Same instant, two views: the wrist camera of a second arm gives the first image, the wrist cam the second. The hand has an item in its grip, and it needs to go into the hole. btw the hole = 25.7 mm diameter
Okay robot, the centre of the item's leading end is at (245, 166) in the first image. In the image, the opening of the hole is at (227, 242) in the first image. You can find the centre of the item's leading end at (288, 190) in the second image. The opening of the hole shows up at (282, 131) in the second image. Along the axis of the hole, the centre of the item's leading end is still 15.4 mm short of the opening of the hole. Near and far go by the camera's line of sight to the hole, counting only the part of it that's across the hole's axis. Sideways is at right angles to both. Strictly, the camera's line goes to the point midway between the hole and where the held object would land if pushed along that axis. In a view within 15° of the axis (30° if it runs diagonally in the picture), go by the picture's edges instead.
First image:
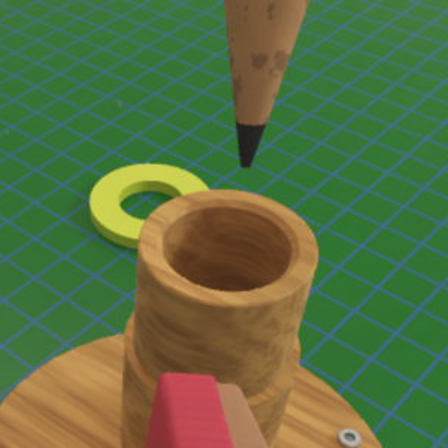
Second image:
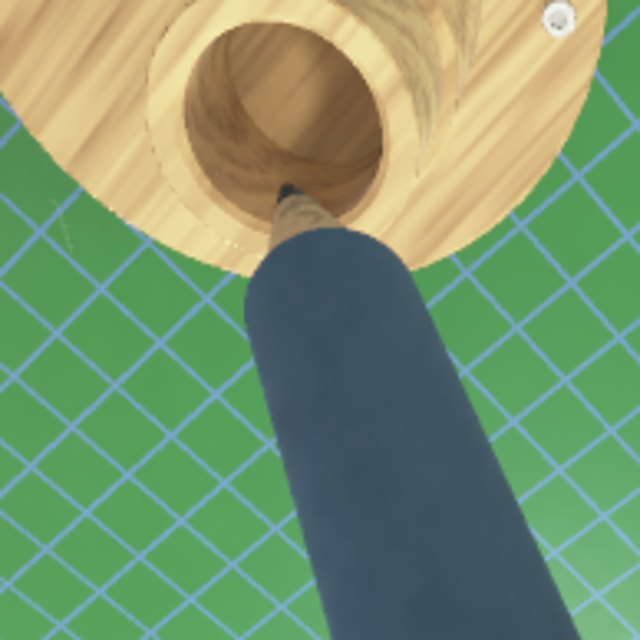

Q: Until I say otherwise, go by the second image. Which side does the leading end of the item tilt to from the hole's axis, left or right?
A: Left

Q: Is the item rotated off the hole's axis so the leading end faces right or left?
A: Left
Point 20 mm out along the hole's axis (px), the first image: (241, 157)
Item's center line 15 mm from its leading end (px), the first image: (255, 83)
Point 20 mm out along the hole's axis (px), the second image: (249, 183)
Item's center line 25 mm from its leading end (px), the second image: (320, 278)
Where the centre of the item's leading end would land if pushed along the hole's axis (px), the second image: (310, 150)
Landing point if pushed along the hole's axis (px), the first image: (234, 230)

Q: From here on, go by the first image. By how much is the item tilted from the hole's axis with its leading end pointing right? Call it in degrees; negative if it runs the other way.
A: 3

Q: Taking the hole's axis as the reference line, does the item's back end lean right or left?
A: Left
